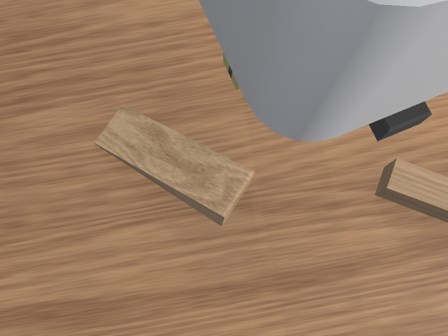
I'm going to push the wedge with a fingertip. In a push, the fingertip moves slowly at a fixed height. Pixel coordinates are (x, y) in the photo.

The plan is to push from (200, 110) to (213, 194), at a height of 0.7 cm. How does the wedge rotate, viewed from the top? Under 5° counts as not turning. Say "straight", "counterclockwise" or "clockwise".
clockwise
